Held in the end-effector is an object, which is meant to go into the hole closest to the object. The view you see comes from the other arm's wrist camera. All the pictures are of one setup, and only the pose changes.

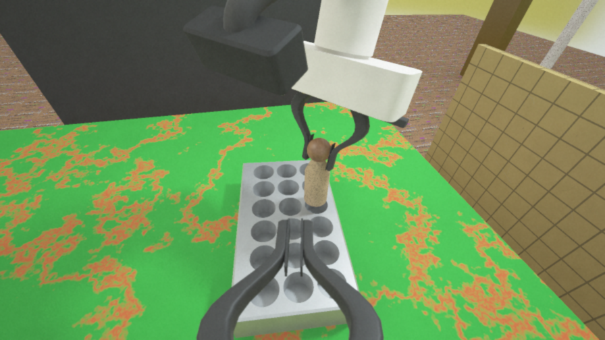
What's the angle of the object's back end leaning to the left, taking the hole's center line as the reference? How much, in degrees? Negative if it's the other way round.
1

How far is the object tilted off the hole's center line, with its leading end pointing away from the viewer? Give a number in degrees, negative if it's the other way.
0
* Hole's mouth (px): [316, 204]
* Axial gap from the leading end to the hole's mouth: 12.1 mm

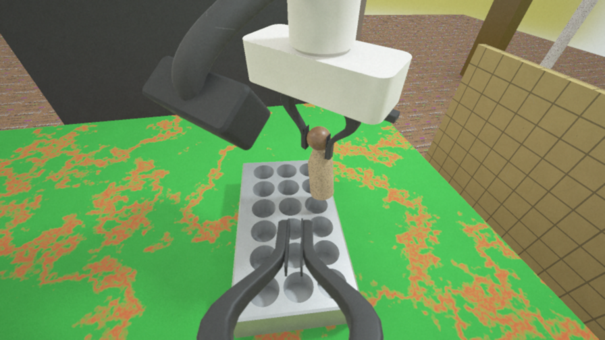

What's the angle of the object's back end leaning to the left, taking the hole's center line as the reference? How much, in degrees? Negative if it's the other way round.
8

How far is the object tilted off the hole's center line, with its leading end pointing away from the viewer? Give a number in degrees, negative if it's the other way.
-5
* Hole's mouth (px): [316, 204]
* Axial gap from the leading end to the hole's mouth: 19.9 mm

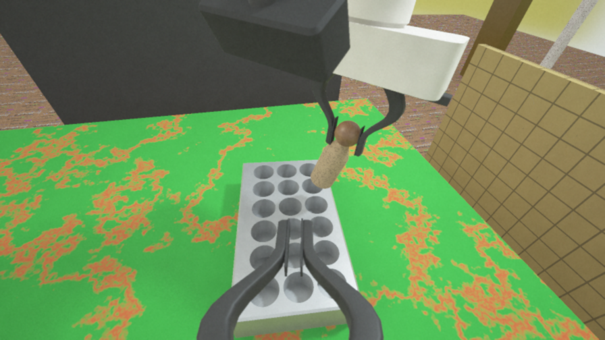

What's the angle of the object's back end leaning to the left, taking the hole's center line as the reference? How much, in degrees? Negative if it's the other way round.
-15

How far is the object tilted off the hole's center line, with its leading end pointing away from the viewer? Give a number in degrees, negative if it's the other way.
7
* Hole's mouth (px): [316, 204]
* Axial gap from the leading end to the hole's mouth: 37.0 mm

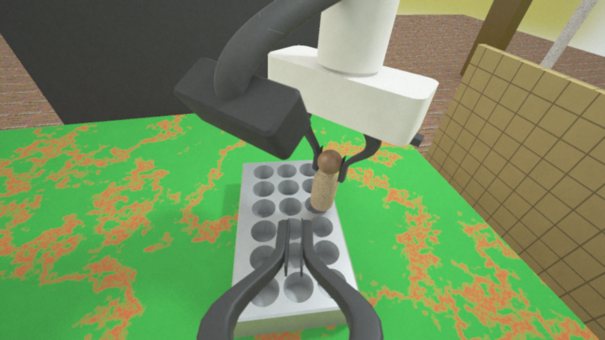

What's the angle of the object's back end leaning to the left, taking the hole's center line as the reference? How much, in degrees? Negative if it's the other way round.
-2

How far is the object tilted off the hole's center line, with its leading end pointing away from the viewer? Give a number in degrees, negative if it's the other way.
9
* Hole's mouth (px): [316, 204]
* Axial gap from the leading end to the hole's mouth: 9.5 mm

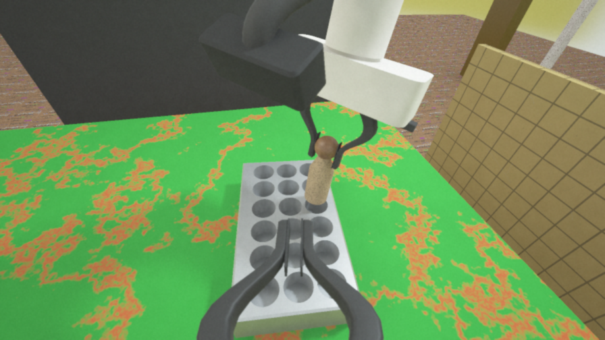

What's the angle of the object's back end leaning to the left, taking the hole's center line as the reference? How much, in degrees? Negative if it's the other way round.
-5

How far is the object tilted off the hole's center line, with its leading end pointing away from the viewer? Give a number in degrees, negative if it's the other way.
-2
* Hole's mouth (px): [316, 204]
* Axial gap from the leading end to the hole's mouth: 12.5 mm

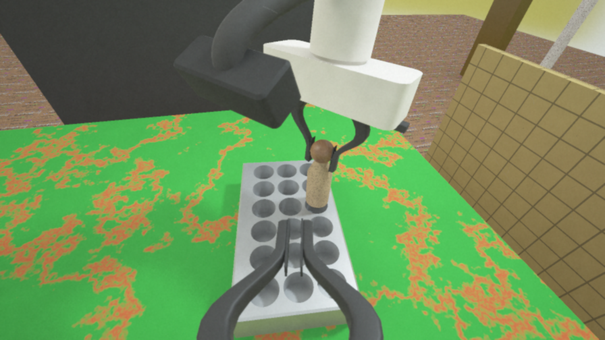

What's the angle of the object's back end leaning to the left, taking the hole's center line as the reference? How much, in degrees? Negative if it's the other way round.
0

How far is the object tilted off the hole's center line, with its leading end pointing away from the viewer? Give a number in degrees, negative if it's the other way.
0
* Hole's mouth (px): [316, 204]
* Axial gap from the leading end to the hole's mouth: 9.8 mm

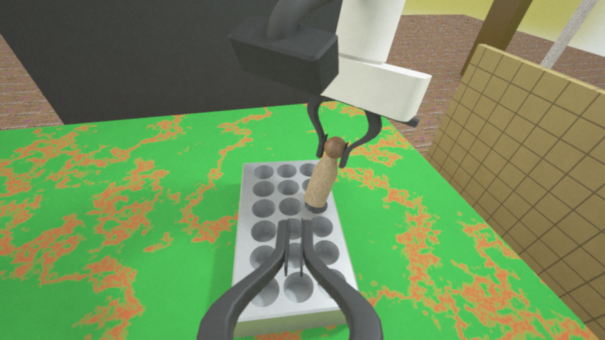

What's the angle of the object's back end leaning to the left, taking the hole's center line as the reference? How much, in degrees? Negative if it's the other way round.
-13

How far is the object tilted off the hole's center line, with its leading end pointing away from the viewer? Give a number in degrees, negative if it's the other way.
-15
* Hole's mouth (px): [316, 204]
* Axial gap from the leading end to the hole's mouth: 6.9 mm

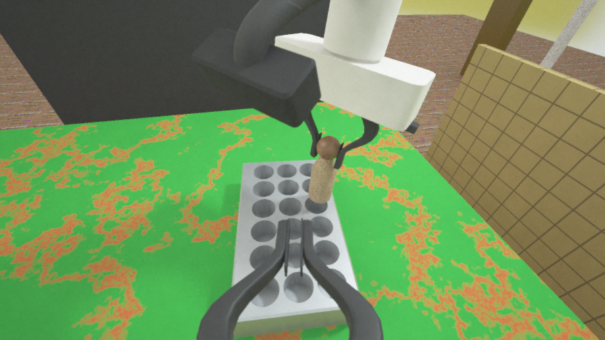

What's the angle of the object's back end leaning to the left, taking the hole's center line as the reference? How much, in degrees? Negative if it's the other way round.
-3

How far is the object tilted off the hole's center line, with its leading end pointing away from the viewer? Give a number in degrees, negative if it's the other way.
1
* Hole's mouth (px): [316, 204]
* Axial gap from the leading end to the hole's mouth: 12.8 mm
